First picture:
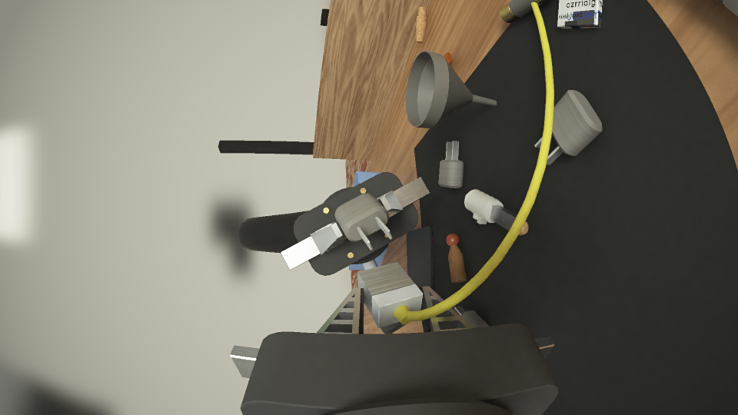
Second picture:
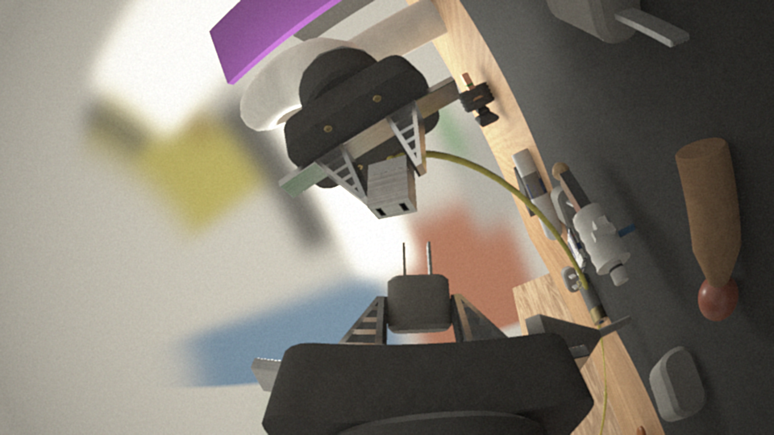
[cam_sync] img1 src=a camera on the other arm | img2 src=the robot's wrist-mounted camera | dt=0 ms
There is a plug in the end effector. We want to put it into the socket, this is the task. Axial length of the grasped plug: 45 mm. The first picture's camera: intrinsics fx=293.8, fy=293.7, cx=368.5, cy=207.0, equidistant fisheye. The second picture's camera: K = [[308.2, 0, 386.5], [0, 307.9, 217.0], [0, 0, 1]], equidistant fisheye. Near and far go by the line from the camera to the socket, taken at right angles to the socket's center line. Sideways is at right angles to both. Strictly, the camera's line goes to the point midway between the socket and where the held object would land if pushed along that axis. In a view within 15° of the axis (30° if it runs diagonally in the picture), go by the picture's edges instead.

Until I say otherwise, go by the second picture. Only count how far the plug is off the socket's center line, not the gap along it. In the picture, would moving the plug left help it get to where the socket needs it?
Yes
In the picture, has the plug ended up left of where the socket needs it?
No
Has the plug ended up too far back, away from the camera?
Yes
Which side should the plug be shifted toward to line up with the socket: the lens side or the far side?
the lens side
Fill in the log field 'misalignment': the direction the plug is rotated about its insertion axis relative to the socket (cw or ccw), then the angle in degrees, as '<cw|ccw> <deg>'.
cw 21
